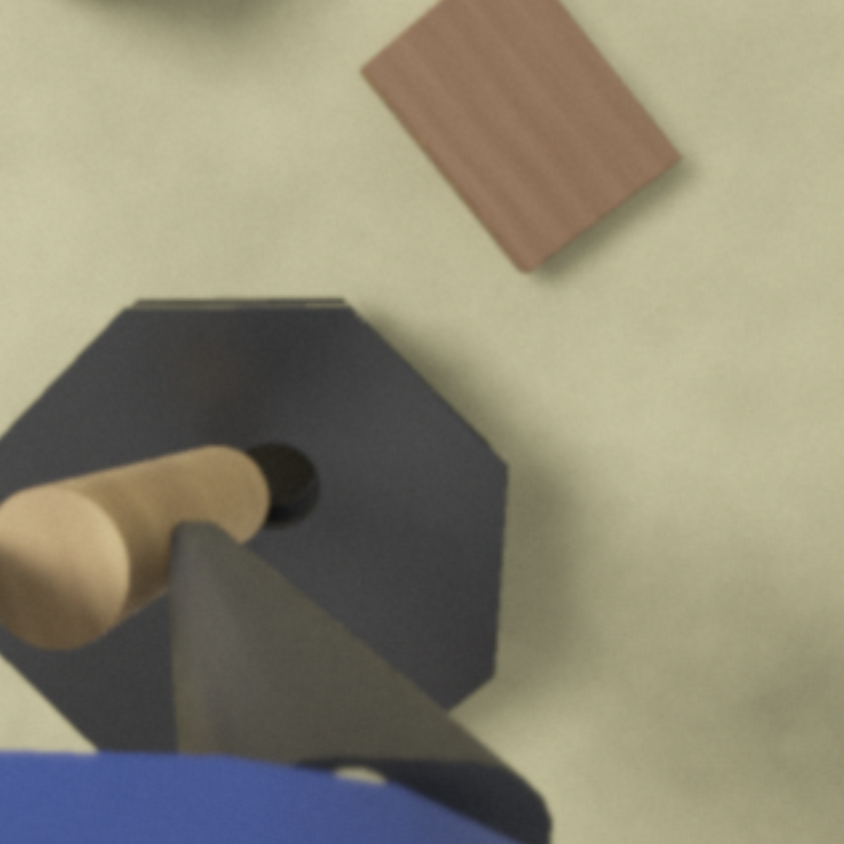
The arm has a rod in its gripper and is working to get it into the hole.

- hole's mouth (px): (274, 486)
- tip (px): (217, 497)
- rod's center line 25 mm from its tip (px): (180, 513)
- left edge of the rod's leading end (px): (168, 493)
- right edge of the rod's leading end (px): (267, 501)
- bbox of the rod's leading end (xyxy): [168, 447, 267, 547]
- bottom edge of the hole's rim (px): (272, 530)
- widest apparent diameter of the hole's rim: 92 px
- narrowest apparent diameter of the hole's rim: 87 px
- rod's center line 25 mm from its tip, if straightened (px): (206, 538)
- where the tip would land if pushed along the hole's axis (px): (227, 458)
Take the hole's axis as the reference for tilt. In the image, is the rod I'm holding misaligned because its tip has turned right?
Yes
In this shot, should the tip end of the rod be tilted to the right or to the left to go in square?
It should be tilted to the left.
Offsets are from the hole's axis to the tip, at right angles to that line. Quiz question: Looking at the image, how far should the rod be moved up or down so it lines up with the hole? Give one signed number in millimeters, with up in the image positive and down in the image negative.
-5.9 mm
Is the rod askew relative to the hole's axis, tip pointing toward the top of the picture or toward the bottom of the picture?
down
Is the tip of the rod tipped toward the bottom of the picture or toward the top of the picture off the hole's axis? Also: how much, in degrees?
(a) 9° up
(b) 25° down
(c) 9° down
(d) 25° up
c
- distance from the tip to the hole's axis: 11.9 mm
